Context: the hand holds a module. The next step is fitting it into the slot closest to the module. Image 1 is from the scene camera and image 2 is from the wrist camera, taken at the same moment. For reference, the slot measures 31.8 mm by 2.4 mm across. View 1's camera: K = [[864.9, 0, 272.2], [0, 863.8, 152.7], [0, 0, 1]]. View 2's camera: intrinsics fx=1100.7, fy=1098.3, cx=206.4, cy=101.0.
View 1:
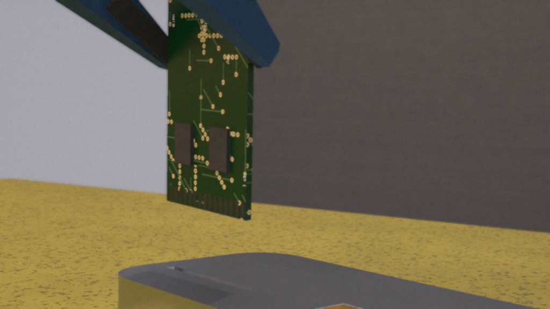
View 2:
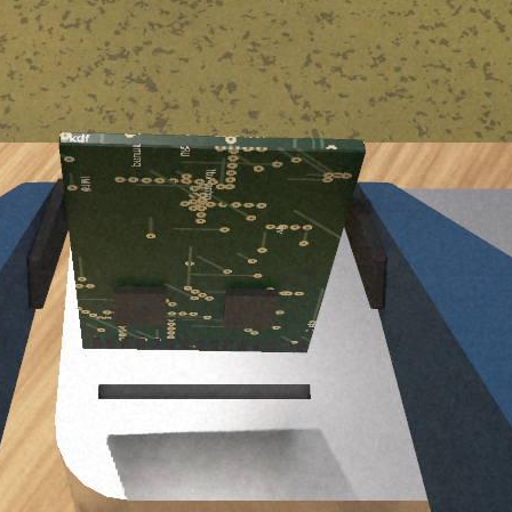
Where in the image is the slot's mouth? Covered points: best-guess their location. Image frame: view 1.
(208,277)
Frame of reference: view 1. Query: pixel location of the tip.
(206,210)
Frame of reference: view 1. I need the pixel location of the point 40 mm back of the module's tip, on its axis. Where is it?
(208,35)
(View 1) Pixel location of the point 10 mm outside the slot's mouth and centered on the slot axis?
(209,234)
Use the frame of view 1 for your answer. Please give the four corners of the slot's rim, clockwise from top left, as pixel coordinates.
(166,267), (174,266), (255,289), (247,290)
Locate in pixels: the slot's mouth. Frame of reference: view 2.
(204,391)
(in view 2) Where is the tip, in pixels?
(195,346)
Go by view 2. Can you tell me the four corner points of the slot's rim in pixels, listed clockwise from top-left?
(98,384), (309,384), (310,399), (97,399)
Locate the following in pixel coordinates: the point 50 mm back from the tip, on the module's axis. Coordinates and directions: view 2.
(212,147)
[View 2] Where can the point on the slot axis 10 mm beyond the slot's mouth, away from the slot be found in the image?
(204,363)
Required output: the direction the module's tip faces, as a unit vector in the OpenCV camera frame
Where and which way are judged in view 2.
[-0.04, 0.59, 0.81]
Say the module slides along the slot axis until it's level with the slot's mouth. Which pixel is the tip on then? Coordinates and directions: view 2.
(196,391)
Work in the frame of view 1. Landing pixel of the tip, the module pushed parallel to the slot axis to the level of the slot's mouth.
(205,276)
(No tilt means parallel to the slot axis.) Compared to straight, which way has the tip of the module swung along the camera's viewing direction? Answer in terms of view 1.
Away from the camera
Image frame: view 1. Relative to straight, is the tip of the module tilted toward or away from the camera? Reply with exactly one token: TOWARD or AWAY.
AWAY
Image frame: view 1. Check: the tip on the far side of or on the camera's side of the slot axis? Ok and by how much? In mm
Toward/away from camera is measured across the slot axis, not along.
Far side, 1.0 mm
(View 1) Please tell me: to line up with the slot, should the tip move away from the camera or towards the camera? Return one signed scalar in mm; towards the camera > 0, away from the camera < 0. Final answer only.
+1.0
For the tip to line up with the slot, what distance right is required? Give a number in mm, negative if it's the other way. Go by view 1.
+0.7
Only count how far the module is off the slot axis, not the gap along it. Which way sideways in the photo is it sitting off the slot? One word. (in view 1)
left
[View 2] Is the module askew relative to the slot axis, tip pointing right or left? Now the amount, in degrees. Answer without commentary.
Left, 2°
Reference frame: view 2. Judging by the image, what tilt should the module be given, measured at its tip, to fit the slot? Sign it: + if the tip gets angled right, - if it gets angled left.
2°
